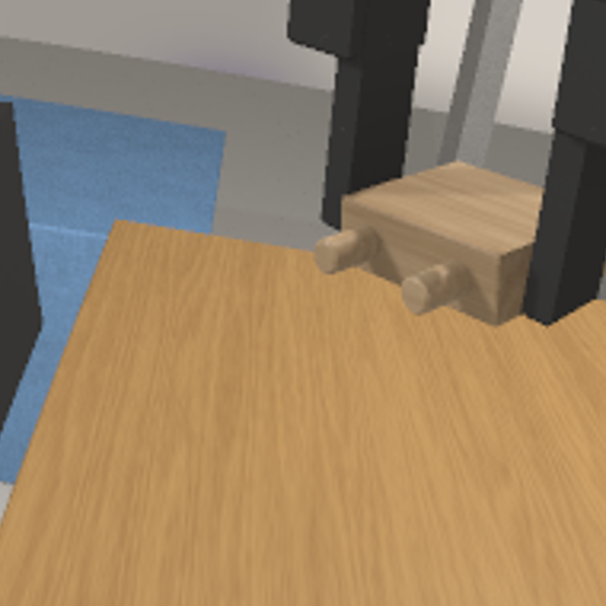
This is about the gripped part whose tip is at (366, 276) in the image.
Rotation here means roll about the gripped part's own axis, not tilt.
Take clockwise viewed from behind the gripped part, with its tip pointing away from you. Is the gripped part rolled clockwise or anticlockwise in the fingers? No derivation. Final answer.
clockwise
